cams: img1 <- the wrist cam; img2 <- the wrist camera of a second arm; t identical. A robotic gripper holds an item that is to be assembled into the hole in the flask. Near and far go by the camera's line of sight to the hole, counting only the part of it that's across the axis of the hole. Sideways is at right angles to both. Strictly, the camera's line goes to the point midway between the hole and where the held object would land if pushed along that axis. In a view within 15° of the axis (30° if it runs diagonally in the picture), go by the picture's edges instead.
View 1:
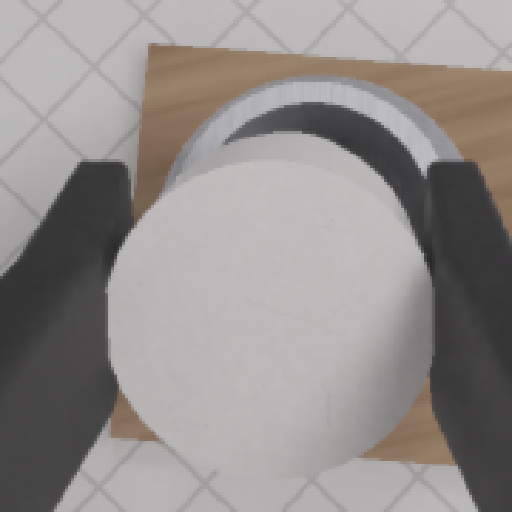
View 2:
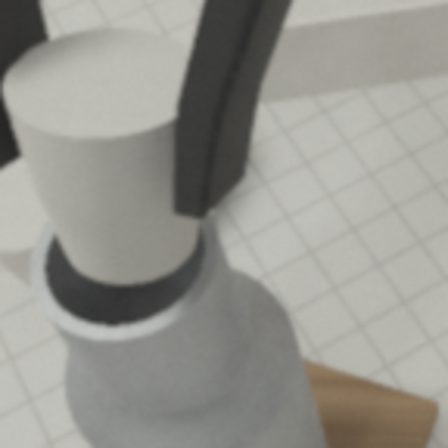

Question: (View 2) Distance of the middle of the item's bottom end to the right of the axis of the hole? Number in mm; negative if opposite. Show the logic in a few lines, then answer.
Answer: Leading end at (132, 239), hole at (125, 255)
Gap along the axis ≈ 5.2 mm
Pushed straight in, it lands at (140, 255)
Its miss has a component of 13.7 px to the right
Scale that way ≈ 6.26 px/mm
Offset = 13.7 / 6.26 = 2.2 mm
=> 2.2
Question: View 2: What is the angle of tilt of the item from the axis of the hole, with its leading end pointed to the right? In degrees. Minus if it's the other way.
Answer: -12
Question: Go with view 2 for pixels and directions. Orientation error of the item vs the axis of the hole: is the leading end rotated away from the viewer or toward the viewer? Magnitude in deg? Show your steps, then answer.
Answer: Leading end at (132, 239)
30 mm back along its center line: (106, 86)
If it were straight, that would be at (76, 128)
The difference has a component of 33.6 px away from the viewer
At about 5.55 px/mm, that's 33.6 / 5.55 = 6.1 mm
Its tail end leans asin(6.1 / 30) = 12° that way, so its leading end points toward the viewer
=> 12 degrees toward
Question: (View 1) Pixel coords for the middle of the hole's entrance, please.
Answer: (312, 222)
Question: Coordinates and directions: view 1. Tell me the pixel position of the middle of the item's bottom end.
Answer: (288, 226)
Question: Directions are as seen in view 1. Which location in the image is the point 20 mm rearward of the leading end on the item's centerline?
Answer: (278, 282)
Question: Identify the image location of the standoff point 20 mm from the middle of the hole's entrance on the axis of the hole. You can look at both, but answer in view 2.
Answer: (90, 189)
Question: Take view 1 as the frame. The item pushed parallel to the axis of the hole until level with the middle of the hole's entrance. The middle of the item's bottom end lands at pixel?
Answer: (290, 228)
